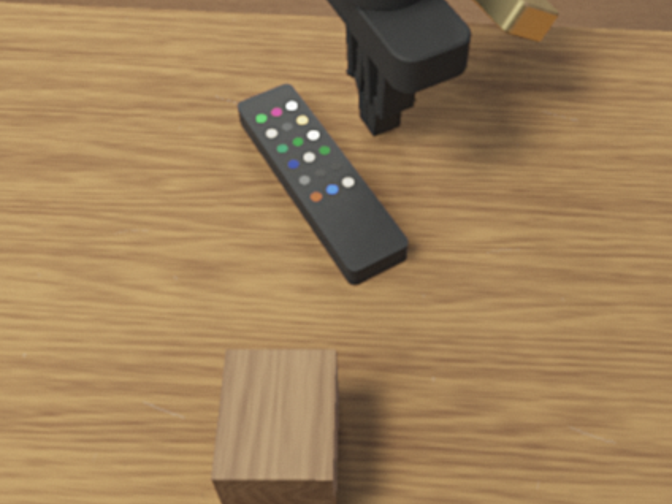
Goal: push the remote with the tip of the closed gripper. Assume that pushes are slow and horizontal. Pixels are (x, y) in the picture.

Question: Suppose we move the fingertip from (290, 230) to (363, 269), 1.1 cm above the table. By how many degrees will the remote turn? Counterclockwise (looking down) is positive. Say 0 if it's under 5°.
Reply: 11
